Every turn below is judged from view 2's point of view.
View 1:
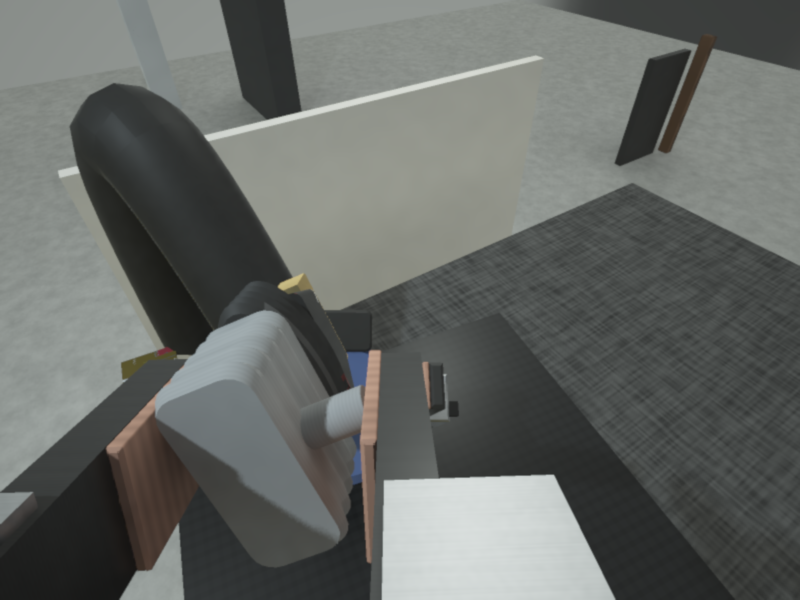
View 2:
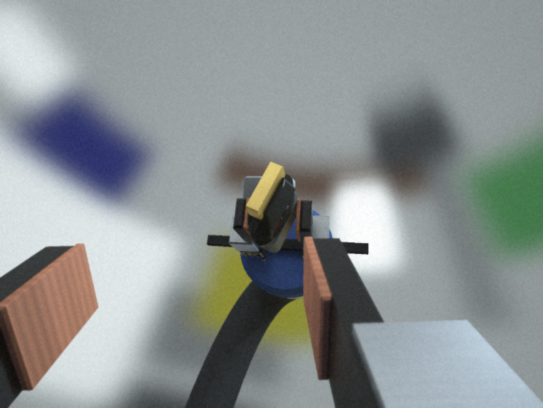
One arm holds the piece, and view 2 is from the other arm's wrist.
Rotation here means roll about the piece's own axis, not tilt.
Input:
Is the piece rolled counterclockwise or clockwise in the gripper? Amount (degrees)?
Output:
Clockwise, 22 deg
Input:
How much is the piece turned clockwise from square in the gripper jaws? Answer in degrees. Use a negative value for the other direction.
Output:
22
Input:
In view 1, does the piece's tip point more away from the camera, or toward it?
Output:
Away
